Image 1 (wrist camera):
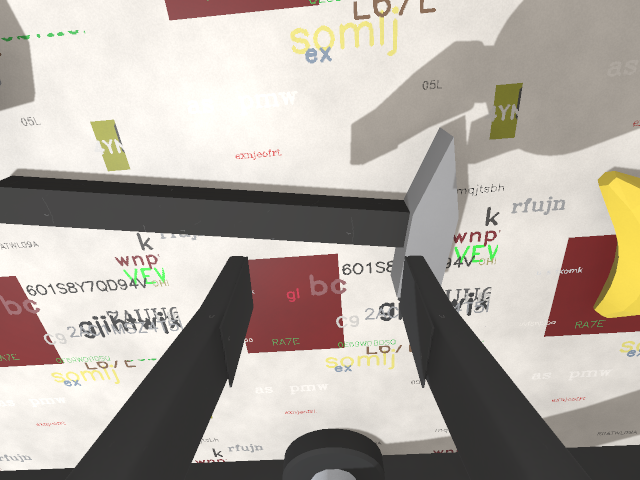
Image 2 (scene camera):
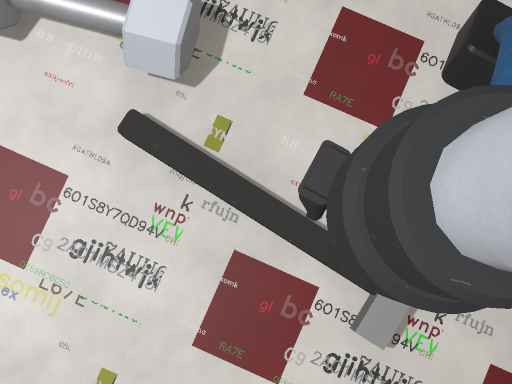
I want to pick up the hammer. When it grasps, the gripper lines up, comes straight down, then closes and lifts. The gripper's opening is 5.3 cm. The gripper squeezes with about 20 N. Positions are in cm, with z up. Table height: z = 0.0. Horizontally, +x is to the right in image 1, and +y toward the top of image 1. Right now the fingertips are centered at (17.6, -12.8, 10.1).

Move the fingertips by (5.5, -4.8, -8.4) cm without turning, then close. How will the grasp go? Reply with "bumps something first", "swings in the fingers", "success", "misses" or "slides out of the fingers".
success

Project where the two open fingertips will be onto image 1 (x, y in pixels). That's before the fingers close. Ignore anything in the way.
(372, 271) and (459, 271)

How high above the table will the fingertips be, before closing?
1.7 cm
